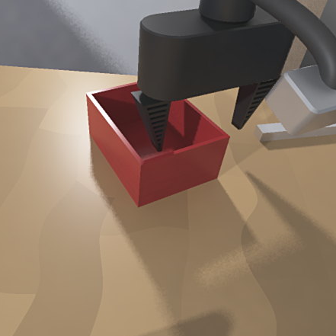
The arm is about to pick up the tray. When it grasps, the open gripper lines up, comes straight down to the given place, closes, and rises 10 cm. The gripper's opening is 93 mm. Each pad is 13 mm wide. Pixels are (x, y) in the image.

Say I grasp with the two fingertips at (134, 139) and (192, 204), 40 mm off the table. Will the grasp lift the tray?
Yes
